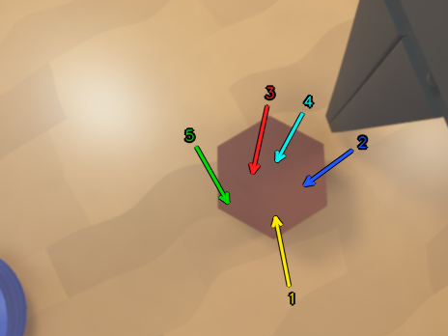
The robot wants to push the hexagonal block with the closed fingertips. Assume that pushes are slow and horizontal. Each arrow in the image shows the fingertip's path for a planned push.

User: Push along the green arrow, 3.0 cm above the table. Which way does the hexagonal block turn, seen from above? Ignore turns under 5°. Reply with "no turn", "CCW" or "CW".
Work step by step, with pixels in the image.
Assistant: The push goes from (196, 147) to (227, 202).
In the image, it goes mostly down.
The center of mass is at (268, 179).
The push's line passes left of the center of mass.
Pushing down, left of the center of mass, turns it counterclockwise.
Answer: CCW
